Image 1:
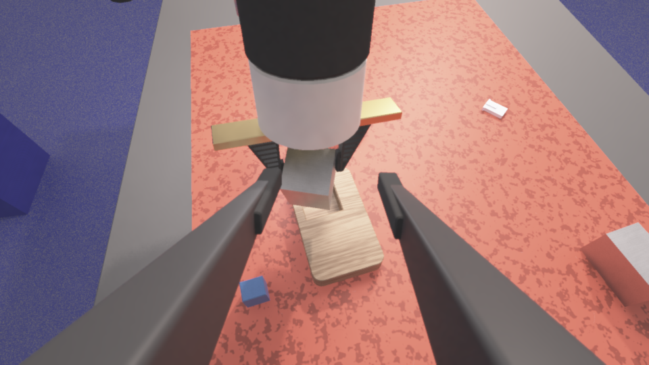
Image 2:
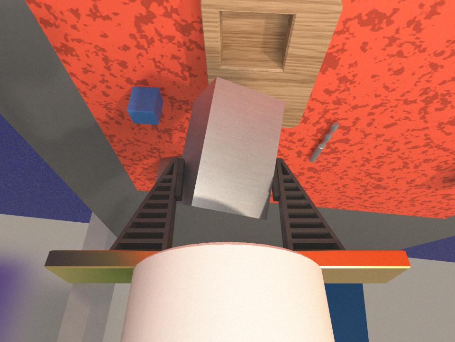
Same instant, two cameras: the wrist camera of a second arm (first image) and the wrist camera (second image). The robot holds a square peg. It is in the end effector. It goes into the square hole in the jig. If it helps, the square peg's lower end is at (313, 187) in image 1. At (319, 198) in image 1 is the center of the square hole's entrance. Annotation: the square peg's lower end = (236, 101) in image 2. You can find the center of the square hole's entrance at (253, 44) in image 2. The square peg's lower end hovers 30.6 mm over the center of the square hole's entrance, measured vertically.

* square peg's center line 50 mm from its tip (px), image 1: (308, 169)
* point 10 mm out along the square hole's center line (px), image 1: (319, 193)
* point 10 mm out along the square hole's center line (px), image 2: (252, 59)
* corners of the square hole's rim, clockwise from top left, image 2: (219, 12), (293, 16), (281, 70), (221, 67)
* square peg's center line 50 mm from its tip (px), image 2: (216, 207)
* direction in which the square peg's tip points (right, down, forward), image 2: [0.18, -0.97, 0.15]
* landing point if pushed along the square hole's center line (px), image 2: (240, 52)
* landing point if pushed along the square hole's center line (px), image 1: (314, 205)
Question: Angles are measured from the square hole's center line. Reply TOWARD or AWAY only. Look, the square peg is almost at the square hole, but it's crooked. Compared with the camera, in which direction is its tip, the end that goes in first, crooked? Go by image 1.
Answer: AWAY
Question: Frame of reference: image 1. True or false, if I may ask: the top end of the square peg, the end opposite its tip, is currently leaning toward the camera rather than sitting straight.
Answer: True
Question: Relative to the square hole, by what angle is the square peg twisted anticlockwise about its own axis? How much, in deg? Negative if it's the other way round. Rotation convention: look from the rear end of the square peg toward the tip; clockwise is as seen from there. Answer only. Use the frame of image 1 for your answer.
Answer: -26
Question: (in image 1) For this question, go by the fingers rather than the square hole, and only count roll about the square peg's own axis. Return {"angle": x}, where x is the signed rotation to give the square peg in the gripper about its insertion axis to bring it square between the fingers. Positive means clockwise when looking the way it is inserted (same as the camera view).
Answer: {"angle": -23}
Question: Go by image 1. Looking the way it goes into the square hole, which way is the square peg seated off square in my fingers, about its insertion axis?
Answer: Clockwise
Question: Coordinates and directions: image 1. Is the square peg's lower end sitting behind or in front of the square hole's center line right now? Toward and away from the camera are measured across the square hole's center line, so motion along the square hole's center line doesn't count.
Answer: in front
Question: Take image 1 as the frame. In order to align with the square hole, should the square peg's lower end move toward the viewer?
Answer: no
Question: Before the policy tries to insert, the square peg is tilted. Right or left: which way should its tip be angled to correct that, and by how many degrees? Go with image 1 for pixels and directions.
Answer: Left, 3 degrees
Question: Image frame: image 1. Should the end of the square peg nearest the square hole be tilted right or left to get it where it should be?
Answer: left
